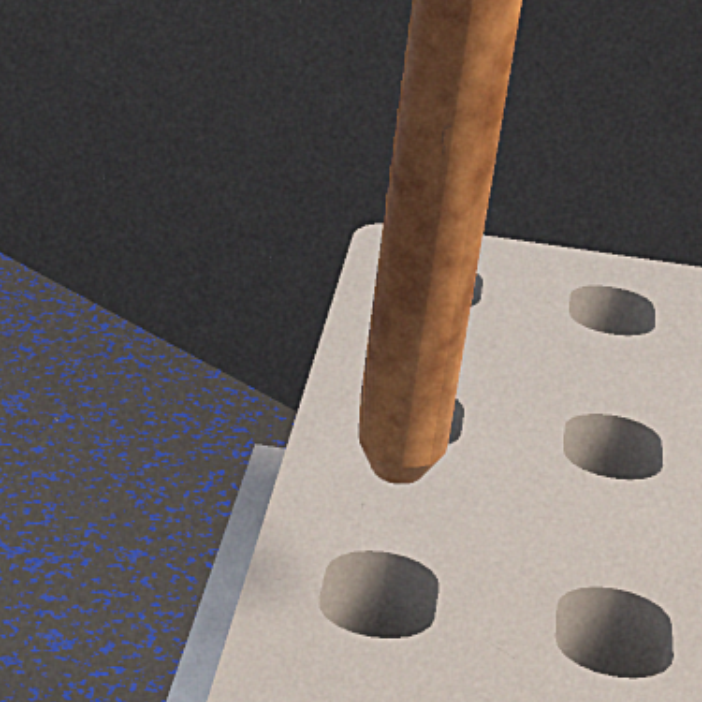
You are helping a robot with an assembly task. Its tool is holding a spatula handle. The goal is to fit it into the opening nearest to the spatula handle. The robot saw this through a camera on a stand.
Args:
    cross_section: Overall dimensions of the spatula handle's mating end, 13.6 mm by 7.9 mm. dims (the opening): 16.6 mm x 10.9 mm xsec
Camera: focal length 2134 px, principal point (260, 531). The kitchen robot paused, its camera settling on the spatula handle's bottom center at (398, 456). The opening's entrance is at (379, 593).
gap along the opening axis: 15.7 mm
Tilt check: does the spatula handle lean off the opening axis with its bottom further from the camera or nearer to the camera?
further
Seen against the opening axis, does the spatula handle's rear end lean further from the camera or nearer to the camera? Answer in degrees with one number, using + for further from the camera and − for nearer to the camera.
-11
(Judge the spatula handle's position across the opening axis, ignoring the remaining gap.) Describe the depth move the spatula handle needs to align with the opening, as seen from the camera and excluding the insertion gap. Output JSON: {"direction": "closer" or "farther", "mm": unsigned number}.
{"direction": "farther", "mm": 2.7}
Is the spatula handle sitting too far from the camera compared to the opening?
No
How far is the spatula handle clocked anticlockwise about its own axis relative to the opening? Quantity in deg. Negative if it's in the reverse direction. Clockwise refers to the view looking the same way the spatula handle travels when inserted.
5
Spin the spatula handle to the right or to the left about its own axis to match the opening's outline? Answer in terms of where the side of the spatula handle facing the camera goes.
left
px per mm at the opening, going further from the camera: 5.2
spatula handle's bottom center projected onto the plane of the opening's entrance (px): (375, 607)
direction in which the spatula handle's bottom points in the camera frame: [-0.08, 0.77, 0.63]
